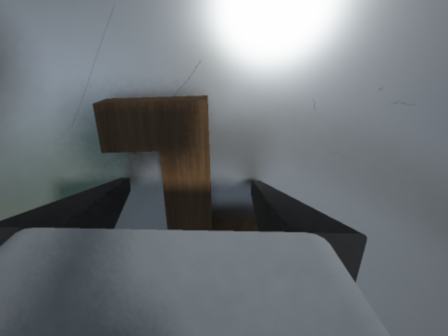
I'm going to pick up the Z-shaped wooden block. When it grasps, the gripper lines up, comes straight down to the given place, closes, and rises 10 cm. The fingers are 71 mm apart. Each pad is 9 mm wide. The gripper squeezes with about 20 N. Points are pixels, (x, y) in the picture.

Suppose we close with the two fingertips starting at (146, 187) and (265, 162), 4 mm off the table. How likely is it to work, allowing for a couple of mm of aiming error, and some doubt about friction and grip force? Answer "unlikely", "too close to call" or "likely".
too close to call
